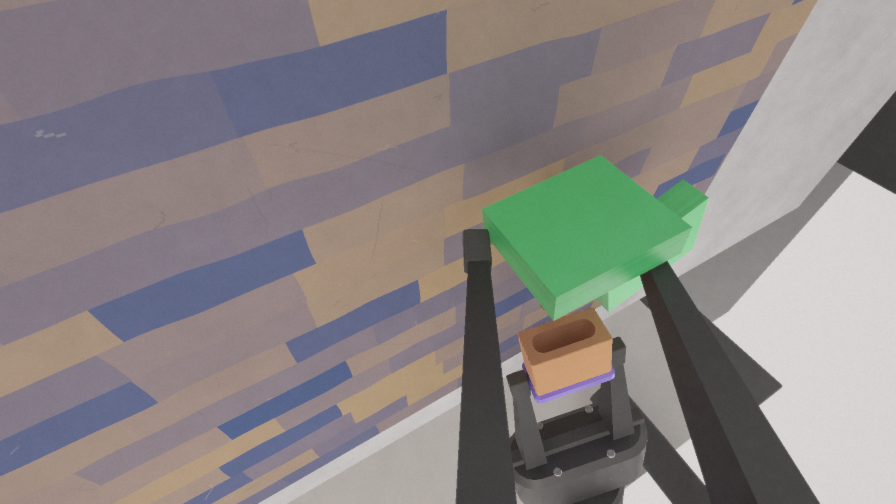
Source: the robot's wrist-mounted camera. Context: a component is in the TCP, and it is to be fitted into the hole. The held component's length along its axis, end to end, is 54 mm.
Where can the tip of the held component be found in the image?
[567, 308]
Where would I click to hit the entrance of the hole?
[563, 335]
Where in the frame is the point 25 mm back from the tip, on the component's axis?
[573, 271]
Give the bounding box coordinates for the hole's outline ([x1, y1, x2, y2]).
[532, 319, 595, 352]
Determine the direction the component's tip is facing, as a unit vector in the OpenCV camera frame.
[0.12, 0.64, 0.76]
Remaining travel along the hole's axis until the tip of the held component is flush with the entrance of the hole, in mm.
17.4 mm
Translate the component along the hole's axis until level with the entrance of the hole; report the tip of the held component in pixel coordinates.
[569, 331]
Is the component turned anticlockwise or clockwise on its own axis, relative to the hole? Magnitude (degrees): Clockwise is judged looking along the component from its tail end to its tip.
12 degrees anticlockwise
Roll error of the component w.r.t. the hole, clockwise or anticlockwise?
Anticlockwise
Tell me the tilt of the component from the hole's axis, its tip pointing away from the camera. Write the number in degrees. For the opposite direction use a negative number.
+4
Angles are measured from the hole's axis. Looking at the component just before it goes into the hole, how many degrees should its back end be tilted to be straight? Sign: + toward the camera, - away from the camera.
-4°
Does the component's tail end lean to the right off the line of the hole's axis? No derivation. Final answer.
Yes
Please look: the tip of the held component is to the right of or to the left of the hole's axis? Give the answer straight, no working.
Right
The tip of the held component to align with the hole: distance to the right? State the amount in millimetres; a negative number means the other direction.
-2.8
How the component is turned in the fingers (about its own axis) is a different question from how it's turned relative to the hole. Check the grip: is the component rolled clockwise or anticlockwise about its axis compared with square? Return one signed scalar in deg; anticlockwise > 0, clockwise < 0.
+26
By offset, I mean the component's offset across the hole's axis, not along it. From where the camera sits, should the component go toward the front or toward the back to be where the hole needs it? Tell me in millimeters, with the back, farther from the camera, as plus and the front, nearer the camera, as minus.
-2.0 mm
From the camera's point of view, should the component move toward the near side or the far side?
Toward the near side.
